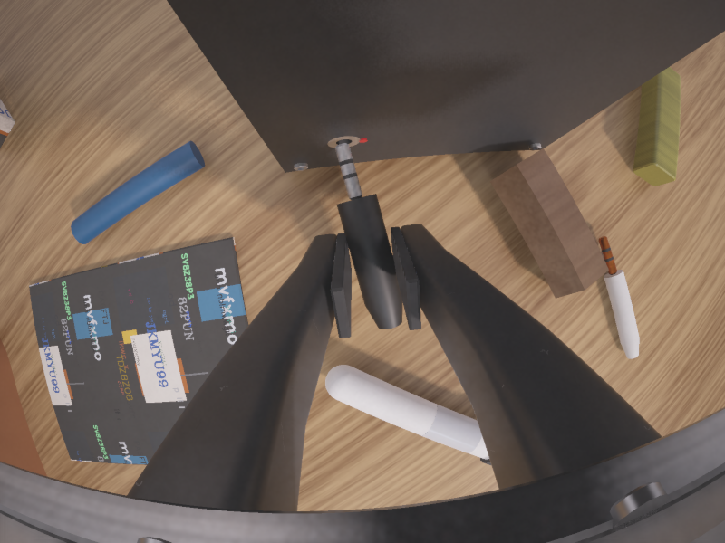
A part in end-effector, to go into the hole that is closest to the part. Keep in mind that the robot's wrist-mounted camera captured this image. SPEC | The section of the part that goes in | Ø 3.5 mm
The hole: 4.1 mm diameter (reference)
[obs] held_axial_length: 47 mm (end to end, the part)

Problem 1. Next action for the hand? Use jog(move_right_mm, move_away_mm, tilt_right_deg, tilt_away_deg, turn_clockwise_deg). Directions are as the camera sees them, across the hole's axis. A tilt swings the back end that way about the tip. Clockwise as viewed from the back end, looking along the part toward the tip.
jog(0.7, 2.2, -8, -11, 0)
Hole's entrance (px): (344,142)
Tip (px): (341,144)
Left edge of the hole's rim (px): (336,143)
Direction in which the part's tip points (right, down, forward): [-0.26, -0.94, -0.20]
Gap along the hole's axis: 1.4 mm
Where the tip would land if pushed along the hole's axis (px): (340,139)
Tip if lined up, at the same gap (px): (344,147)
